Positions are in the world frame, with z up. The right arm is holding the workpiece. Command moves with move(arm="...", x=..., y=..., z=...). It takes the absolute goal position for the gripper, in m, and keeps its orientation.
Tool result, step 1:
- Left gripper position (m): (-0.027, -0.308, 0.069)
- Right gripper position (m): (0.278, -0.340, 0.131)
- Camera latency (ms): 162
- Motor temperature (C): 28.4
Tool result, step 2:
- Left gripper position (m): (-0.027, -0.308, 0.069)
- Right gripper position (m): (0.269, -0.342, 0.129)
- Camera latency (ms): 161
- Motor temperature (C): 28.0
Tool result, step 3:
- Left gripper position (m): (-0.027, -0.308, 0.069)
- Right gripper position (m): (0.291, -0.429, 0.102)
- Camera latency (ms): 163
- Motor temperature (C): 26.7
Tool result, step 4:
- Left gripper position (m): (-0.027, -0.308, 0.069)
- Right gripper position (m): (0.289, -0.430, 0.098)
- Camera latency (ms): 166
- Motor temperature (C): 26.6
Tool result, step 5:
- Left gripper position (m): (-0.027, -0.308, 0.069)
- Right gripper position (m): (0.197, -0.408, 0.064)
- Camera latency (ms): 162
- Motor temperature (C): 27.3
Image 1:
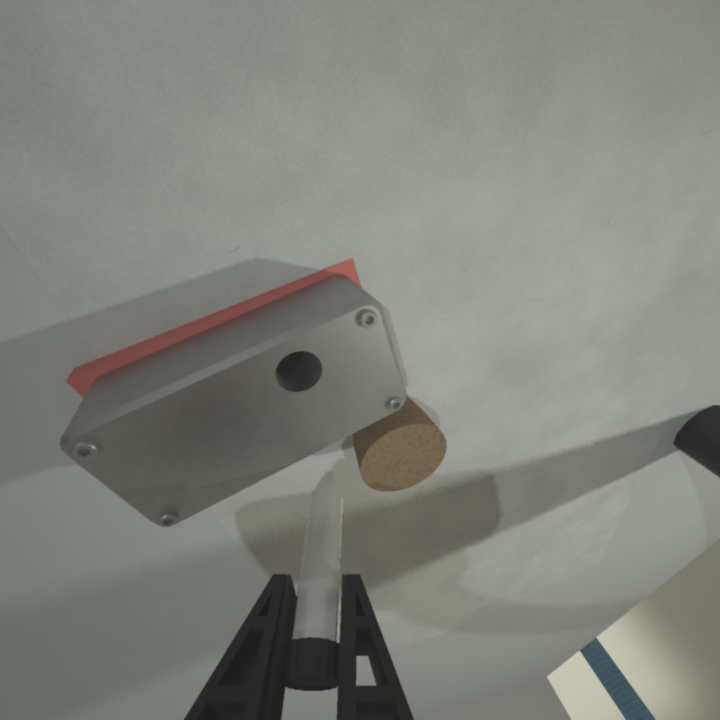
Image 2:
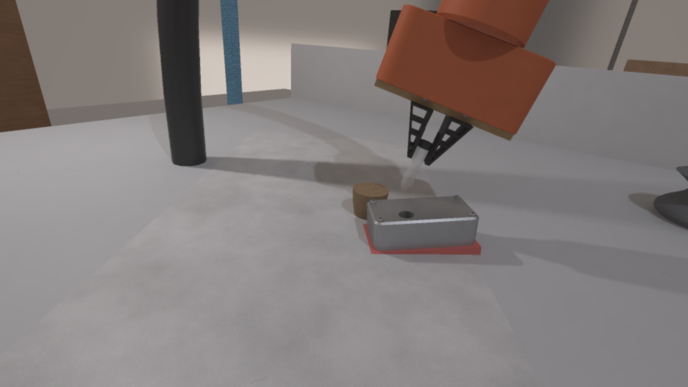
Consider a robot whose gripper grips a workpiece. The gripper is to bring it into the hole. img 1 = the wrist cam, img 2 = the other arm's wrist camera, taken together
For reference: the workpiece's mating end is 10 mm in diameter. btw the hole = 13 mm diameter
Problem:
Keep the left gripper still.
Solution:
move(arm="left", x=-0.027, y=-0.308, z=0.069)
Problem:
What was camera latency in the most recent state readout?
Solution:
162 ms
